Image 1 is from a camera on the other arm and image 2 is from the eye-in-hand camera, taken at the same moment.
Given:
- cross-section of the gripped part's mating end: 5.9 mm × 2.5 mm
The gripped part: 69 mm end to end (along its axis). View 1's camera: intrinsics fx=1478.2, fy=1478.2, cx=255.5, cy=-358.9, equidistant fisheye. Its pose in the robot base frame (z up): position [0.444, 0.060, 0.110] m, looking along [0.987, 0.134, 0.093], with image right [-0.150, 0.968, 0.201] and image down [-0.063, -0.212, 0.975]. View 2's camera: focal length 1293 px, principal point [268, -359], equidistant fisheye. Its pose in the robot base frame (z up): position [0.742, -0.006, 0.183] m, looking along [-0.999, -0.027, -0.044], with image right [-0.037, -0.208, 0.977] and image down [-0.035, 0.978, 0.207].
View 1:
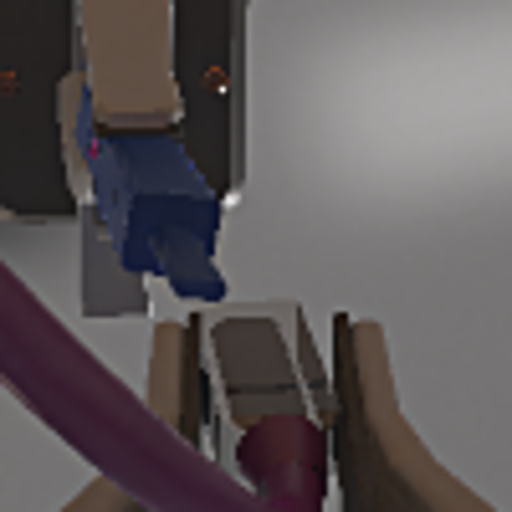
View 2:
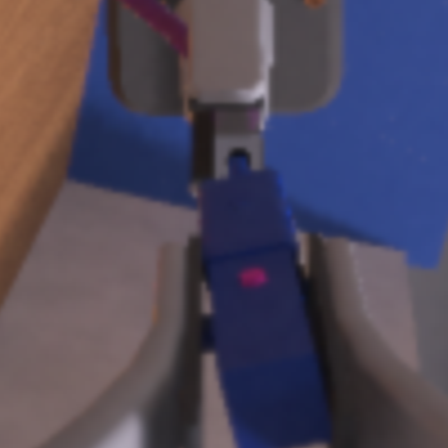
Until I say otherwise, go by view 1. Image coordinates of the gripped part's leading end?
[201, 290]
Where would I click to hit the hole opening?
[245, 332]
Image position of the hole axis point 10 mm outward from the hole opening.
[232, 291]
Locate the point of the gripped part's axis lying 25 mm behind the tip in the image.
[159, 212]
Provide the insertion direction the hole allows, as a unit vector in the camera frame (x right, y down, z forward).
[0.13, -0.01, -0.99]
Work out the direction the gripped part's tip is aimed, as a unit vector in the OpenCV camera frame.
[0.23, -0.04, -0.97]
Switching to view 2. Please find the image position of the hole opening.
[239, 168]
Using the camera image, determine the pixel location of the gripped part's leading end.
[239, 175]
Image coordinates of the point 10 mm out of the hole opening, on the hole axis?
[240, 196]
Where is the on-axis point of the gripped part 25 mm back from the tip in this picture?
[249, 237]
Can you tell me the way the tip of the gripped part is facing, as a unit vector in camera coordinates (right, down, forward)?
[-0.06, 0.12, 0.99]
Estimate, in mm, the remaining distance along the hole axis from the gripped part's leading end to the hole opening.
10 mm
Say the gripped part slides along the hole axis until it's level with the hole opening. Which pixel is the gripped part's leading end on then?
[238, 147]
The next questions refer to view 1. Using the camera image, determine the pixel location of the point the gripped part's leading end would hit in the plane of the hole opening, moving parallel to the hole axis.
[211, 333]
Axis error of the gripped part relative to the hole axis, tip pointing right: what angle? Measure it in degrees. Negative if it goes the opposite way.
6.0
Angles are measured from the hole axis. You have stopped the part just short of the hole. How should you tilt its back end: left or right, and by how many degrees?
Right, 6.0°
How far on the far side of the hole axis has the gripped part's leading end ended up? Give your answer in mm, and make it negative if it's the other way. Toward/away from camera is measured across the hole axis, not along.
-1
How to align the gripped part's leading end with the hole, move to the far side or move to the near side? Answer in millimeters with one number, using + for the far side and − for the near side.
1
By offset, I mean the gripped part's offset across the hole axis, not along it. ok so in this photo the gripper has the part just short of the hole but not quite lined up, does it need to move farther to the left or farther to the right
farther to the right
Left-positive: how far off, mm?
3 mm
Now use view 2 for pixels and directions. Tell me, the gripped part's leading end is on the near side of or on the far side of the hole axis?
near side
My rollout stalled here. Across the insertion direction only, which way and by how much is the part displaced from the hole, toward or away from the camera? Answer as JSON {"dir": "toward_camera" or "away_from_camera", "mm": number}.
{"dir": "toward_camera", "mm": 3}
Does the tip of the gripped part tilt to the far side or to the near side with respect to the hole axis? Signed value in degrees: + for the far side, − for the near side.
5.8
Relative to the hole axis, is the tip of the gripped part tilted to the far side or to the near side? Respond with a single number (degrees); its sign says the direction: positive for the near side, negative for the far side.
-5.8
